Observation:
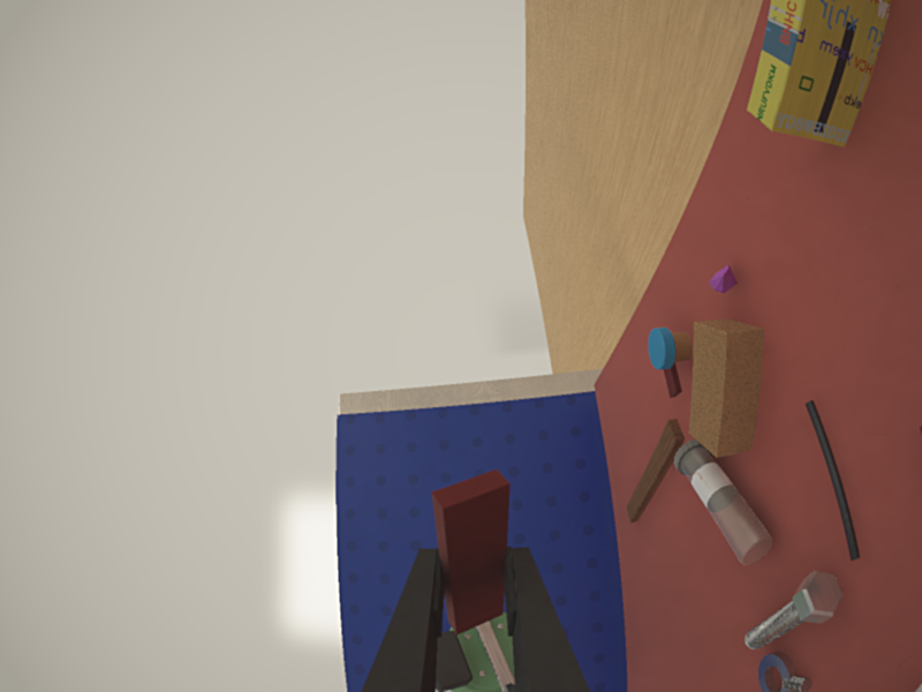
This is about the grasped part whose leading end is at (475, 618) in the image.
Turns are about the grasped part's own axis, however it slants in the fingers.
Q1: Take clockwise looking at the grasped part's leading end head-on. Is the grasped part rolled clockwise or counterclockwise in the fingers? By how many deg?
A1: Clockwise, 27°

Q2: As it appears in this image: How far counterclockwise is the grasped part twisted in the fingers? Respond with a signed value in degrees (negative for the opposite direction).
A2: 27

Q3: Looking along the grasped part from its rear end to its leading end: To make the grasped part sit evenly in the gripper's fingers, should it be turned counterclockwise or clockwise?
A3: Clockwise

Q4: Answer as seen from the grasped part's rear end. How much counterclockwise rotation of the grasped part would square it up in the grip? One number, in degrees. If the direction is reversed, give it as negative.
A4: -27
